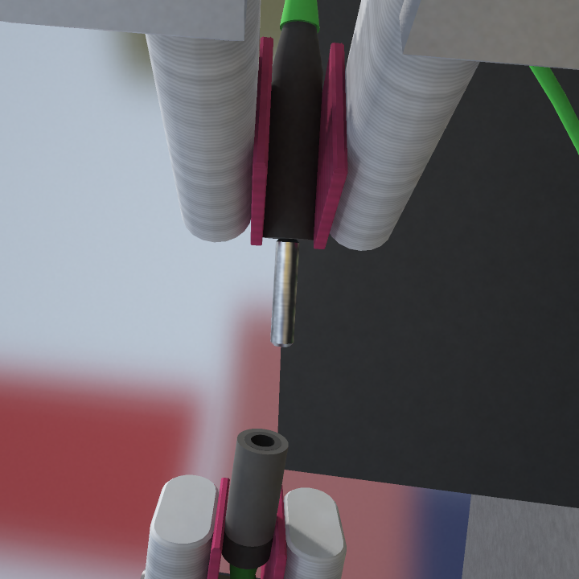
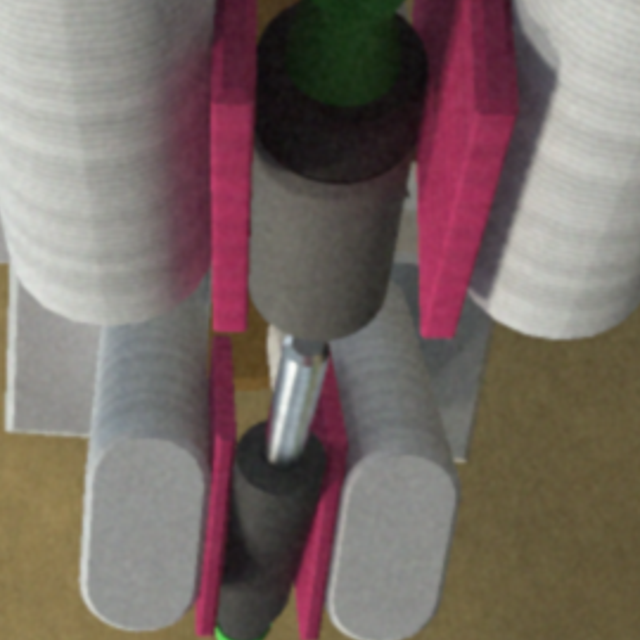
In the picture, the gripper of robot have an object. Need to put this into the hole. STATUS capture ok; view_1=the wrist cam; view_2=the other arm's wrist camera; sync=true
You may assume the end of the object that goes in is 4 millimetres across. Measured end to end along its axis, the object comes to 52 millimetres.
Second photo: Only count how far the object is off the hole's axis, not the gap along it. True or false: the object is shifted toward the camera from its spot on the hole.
False
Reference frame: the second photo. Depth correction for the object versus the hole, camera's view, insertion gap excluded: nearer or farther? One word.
nearer
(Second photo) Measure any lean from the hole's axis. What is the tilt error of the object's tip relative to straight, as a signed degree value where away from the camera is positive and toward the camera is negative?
+8.6°
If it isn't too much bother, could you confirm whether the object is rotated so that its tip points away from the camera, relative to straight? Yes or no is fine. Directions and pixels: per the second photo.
Yes
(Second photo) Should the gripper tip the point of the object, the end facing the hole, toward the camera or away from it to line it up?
Toward the camera
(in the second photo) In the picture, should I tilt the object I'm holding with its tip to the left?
Yes
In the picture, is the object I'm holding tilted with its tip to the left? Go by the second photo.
No
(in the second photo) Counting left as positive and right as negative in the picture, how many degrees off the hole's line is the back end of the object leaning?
4.2°
